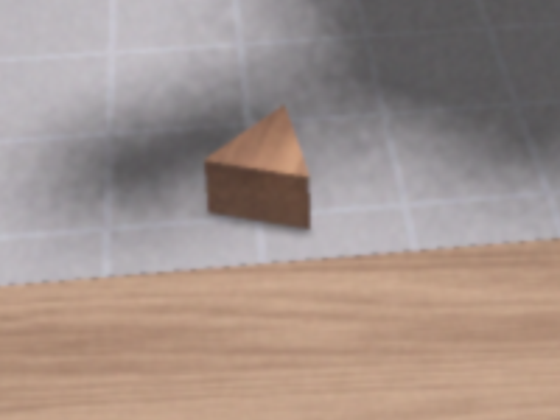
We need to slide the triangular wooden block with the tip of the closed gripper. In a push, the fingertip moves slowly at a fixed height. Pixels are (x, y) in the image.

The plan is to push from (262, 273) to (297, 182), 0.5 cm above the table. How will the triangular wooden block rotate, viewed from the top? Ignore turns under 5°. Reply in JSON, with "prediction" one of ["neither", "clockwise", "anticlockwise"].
{"prediction": "anticlockwise"}
